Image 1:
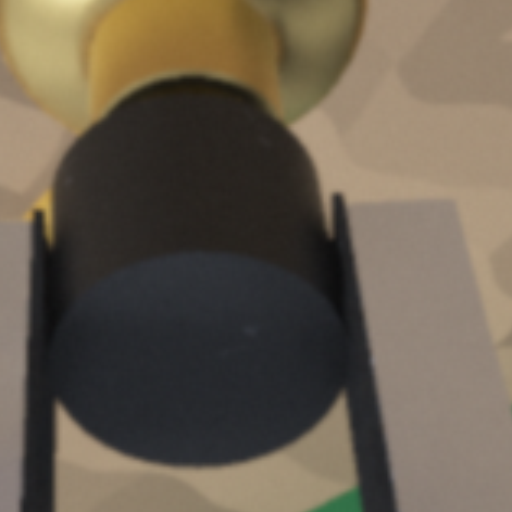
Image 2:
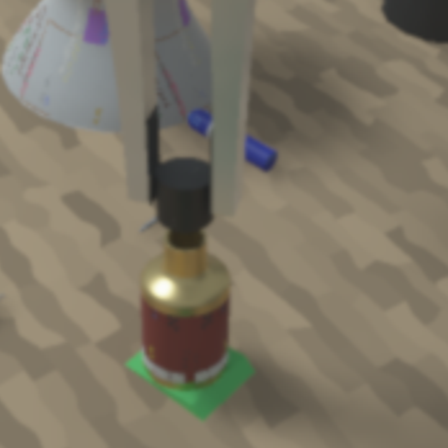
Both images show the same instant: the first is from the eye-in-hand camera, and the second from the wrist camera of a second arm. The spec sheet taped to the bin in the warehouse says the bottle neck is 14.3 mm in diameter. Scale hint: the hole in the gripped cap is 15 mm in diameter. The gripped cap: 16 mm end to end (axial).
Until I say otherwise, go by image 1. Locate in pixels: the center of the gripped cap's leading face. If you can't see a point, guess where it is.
(184, 199)
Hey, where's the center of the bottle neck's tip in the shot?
(188, 149)
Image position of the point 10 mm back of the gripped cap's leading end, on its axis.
(192, 297)
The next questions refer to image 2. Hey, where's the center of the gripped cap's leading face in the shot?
(184, 215)
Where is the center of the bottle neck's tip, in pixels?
(185, 237)
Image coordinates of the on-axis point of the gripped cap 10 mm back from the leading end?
(185, 189)
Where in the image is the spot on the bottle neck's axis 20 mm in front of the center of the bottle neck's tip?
(184, 185)
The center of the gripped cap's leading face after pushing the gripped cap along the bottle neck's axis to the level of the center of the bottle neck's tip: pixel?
(185, 233)
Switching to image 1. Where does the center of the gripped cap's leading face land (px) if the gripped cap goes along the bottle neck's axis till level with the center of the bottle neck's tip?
(180, 133)
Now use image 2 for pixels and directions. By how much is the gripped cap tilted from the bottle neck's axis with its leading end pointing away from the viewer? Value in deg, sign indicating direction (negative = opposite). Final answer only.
-1
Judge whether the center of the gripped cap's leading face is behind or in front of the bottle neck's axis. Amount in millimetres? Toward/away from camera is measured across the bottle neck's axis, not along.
1.6 mm behind
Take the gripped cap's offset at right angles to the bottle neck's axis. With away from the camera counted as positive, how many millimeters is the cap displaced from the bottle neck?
1.6 mm
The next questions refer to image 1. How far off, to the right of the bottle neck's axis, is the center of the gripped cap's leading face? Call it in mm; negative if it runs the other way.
-0.5
